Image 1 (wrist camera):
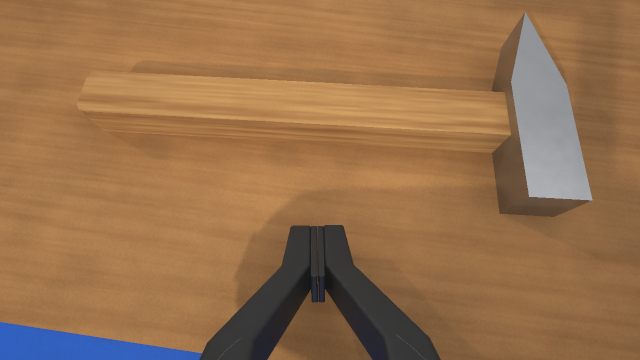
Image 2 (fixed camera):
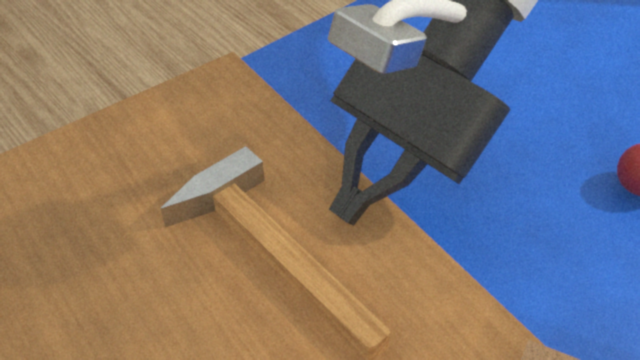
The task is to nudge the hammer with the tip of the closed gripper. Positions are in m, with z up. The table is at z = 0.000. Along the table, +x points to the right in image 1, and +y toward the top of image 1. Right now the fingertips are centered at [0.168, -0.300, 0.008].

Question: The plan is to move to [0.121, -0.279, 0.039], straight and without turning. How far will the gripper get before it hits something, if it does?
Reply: All the way
